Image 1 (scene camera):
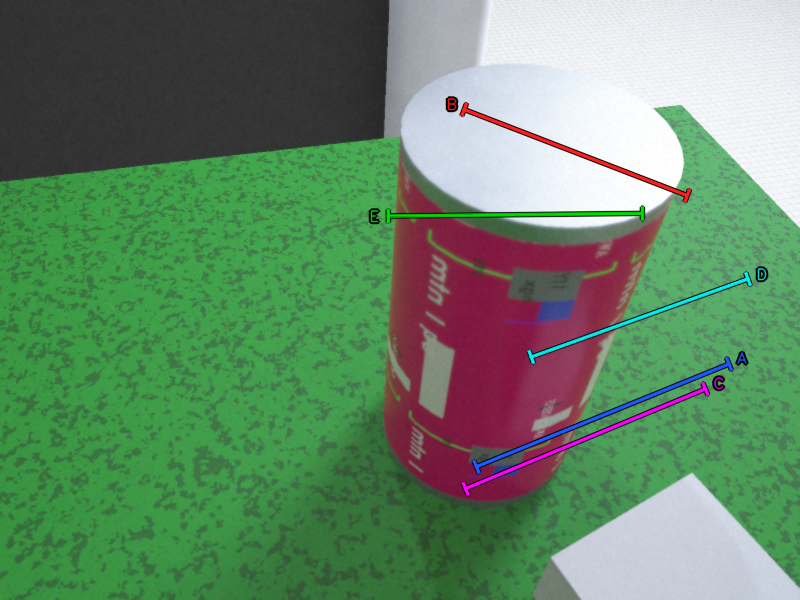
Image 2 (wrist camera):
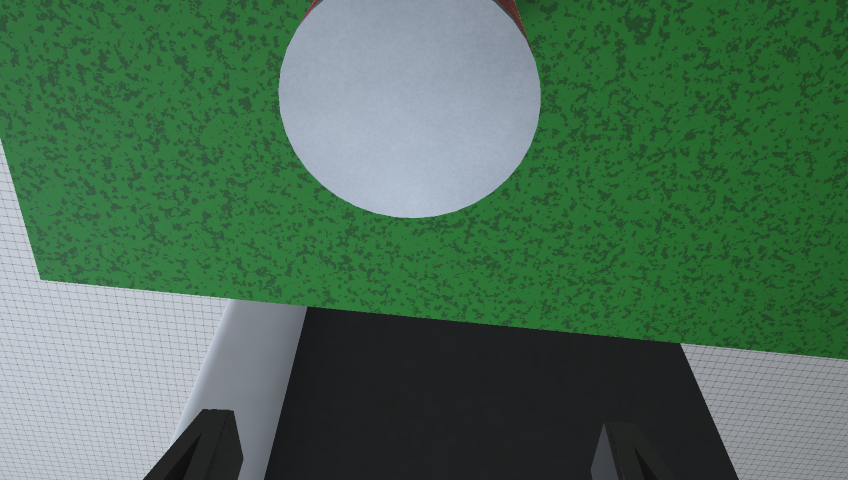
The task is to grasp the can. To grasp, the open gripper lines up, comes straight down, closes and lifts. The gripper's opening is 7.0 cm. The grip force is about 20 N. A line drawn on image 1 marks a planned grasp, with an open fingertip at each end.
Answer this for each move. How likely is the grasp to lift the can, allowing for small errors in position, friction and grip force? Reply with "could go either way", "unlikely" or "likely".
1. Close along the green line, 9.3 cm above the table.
likely
